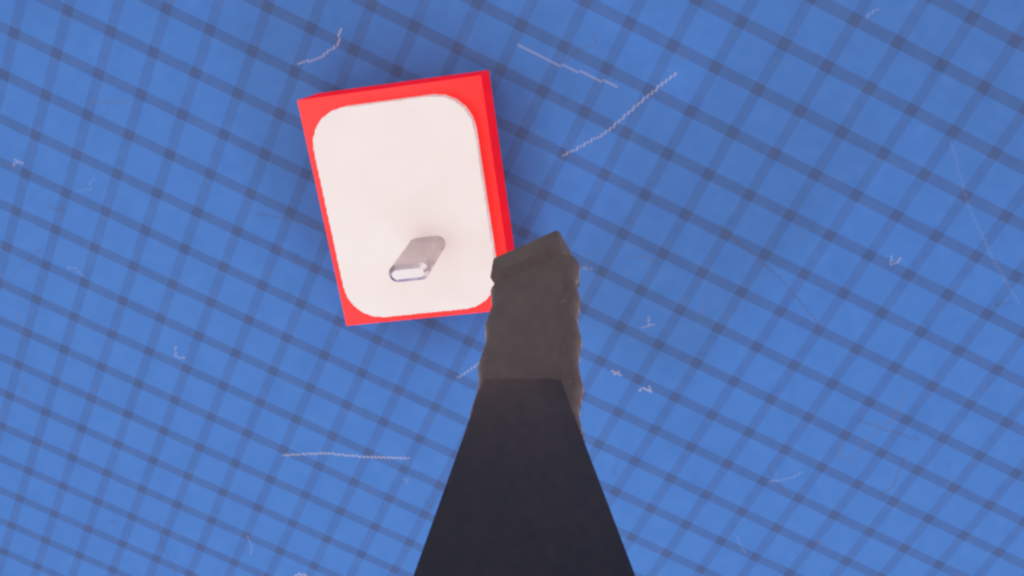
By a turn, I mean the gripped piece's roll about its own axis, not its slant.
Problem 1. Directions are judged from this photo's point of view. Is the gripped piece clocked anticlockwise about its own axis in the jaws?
Yes
